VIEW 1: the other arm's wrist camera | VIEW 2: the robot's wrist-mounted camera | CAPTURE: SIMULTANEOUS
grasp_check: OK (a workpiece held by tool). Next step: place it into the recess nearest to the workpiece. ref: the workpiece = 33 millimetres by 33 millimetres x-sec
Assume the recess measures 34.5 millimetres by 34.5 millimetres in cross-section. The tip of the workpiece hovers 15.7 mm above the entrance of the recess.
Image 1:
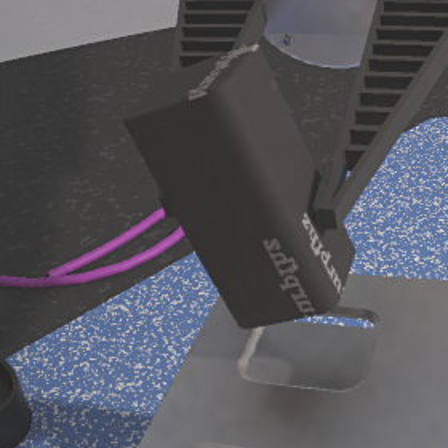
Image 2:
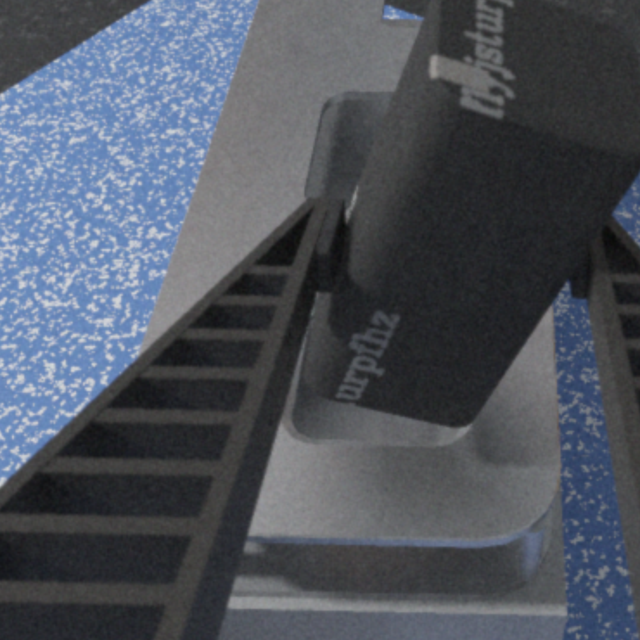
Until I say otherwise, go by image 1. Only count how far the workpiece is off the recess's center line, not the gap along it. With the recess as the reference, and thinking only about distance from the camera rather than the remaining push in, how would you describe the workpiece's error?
Further from the camera than the target
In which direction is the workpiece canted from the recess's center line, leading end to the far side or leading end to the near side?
near side
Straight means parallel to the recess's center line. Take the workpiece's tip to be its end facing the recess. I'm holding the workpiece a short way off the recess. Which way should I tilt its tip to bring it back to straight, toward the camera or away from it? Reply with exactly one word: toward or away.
away
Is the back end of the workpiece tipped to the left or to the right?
left
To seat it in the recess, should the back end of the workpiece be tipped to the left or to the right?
right
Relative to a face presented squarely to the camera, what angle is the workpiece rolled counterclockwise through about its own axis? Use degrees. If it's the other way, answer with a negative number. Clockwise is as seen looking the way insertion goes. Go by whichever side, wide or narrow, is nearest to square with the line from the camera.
-30
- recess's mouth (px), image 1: [311, 343]
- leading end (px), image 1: [298, 288]
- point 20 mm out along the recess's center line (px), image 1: [305, 290]
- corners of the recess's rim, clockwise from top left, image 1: [271, 304], [378, 313], [357, 388], [239, 375]
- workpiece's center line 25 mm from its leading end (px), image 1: [261, 219]
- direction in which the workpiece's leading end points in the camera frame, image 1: [0.37, 0.85, 0.38]
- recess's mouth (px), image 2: [382, 364]
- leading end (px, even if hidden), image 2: [396, 343]
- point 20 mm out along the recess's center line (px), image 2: [377, 302]
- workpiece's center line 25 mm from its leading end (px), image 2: [440, 258]
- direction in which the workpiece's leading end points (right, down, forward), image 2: [-0.36, 0.67, 0.64]
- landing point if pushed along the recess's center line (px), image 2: [400, 390]
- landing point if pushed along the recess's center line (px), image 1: [303, 329]
